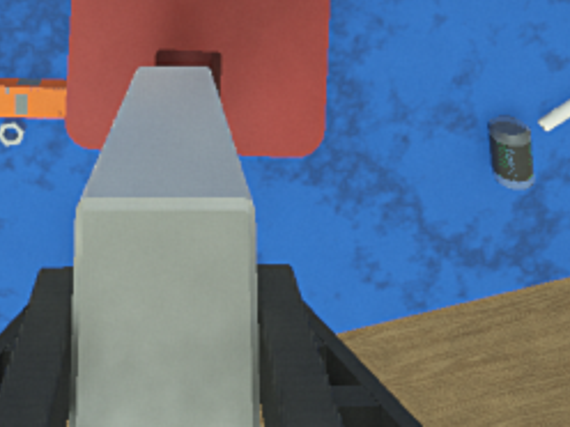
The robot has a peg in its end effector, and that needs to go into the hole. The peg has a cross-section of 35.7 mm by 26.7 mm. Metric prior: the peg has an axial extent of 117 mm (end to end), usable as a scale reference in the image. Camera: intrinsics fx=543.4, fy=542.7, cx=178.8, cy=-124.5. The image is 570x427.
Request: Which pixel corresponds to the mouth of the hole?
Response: [186, 95]
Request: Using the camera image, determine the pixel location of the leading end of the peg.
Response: [173, 119]
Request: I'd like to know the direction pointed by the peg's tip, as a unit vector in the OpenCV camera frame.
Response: [0.00, 0.18, 0.98]
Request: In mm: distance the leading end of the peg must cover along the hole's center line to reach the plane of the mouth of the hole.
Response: Can't tell exactly from this far: probably 21 to 46 mm. A closer look would help.
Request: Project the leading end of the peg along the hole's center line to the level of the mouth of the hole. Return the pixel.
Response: [172, 89]
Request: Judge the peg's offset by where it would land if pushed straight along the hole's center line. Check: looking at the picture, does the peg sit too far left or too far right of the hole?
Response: Too far left
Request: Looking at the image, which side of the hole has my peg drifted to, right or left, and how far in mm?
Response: Left, 5.7 mm
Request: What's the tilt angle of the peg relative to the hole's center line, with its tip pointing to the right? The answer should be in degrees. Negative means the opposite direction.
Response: +1
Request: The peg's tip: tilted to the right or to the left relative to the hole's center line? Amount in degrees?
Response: 1° right
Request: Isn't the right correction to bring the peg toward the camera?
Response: No
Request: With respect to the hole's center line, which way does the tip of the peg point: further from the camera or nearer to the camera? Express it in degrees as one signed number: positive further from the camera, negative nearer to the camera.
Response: +8
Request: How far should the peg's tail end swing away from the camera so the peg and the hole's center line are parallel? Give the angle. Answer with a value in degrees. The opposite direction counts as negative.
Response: +8
